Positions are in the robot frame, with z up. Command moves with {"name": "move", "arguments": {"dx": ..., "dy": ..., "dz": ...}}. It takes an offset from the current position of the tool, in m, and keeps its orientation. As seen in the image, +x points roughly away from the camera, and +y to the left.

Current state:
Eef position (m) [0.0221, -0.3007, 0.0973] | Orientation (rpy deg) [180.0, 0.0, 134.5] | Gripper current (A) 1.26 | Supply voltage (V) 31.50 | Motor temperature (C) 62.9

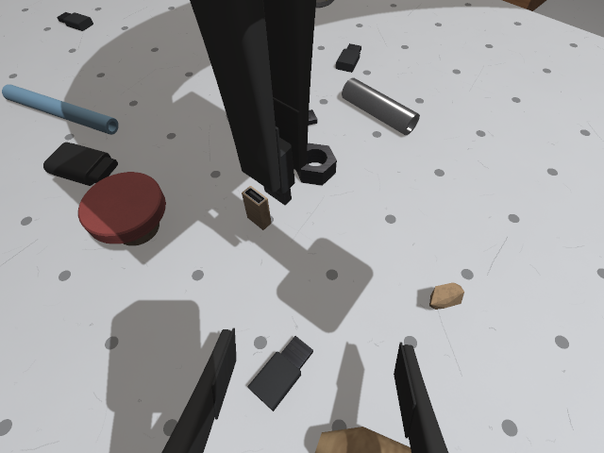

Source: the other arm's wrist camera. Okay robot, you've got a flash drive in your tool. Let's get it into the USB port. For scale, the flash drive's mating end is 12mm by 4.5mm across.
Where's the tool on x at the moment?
0.0221

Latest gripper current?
1.26 A

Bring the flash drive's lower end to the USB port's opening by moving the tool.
{"name": "move", "arguments": {"dx": 0.0385, "dy": 0.0149, "dz": -0.0464}}
